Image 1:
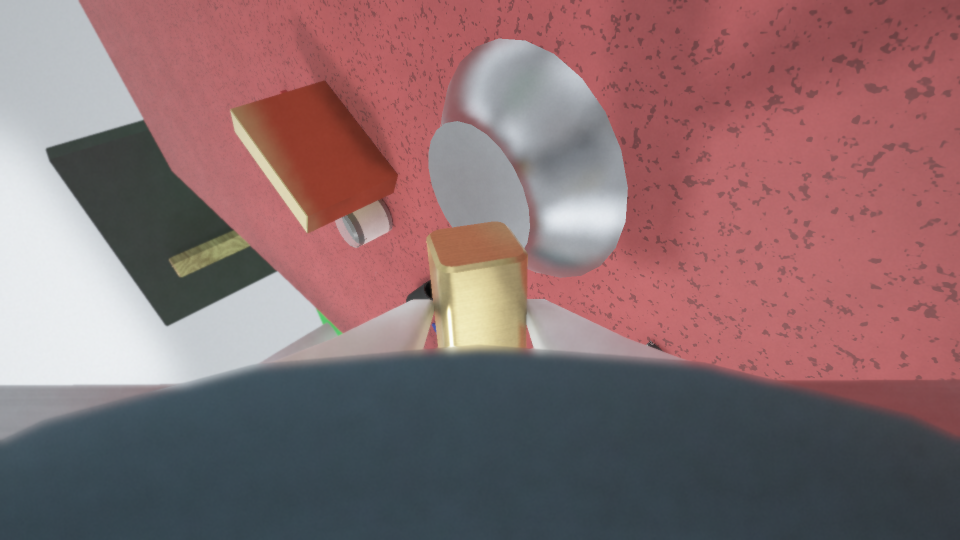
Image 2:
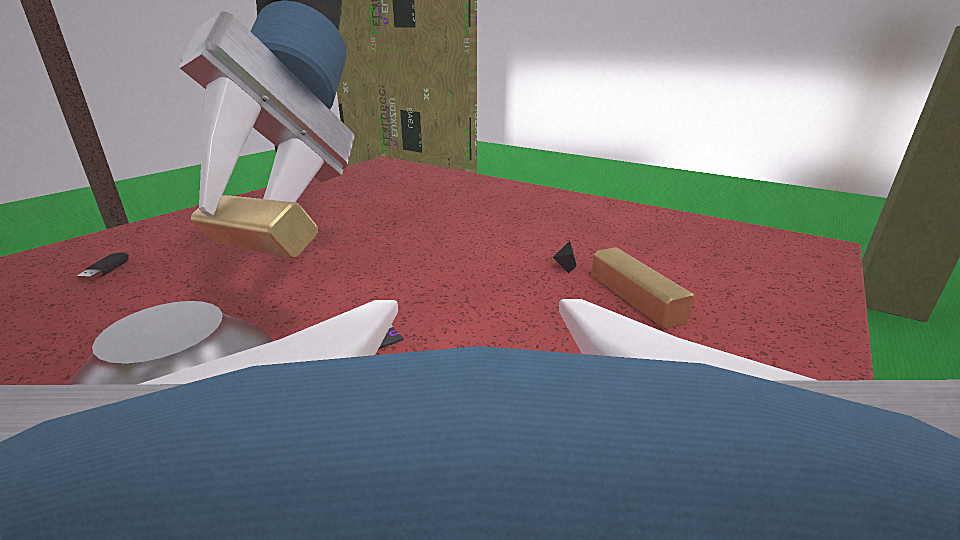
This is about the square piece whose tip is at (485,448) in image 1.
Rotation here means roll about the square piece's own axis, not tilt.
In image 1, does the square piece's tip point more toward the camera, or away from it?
Away

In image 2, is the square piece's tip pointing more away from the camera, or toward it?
Toward

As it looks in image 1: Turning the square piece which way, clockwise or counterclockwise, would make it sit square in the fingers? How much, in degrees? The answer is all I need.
14 deg clockwise

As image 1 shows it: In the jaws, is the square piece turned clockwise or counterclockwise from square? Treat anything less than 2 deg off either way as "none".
Counterclockwise

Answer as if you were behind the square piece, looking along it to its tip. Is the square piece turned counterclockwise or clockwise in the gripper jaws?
Counterclockwise
